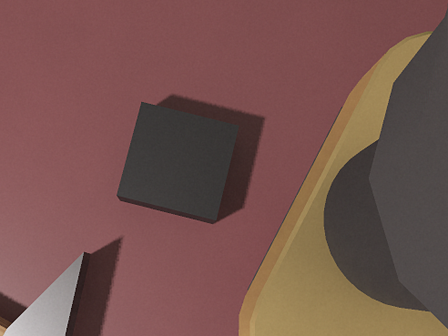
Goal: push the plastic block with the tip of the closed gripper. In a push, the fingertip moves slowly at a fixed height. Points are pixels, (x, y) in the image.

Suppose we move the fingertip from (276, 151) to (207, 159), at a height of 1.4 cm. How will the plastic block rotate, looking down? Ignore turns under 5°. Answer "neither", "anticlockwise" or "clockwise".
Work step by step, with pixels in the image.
In the image, it goes mostly left.
The center of mass is at (178, 164).
The push's line passes through the center of mass.
Pushing left, through the center of mass, slides it with almost no turn.
Answer: neither
